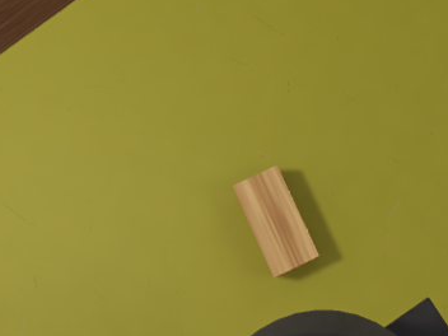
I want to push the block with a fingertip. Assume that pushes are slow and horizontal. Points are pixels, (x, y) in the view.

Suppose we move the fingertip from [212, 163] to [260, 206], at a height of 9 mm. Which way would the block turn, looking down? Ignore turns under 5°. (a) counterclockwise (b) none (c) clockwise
b
